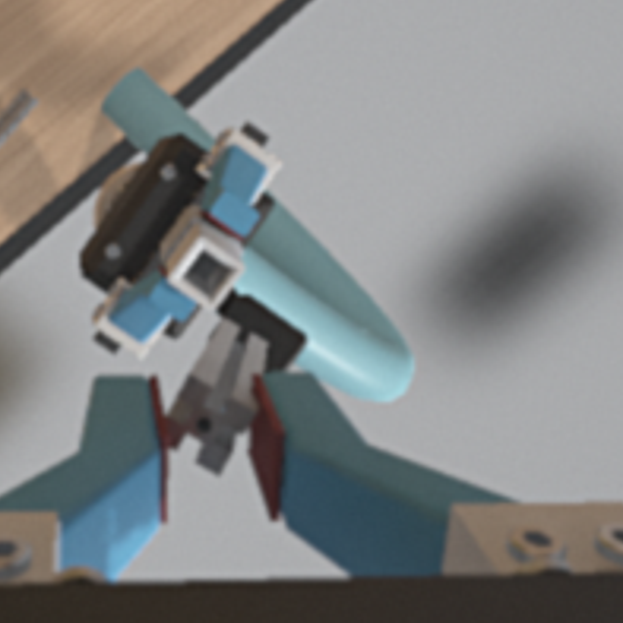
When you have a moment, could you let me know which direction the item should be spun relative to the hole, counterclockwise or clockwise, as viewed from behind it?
Clockwise
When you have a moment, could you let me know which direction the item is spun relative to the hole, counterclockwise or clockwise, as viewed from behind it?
Counterclockwise
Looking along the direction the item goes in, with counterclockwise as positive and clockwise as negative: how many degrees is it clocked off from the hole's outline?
8°
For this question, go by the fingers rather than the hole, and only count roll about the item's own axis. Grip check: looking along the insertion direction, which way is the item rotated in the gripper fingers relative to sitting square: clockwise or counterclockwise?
Clockwise
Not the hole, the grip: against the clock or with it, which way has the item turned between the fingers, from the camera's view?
with
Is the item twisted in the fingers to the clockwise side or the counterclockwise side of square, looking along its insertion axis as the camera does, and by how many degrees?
the clockwise side, 29 degrees
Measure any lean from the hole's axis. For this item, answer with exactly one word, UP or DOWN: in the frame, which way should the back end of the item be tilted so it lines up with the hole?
DOWN
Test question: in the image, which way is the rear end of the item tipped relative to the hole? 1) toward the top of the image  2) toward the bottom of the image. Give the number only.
1
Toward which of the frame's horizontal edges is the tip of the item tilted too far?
Toward the bottom edge
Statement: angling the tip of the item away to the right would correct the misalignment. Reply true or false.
false
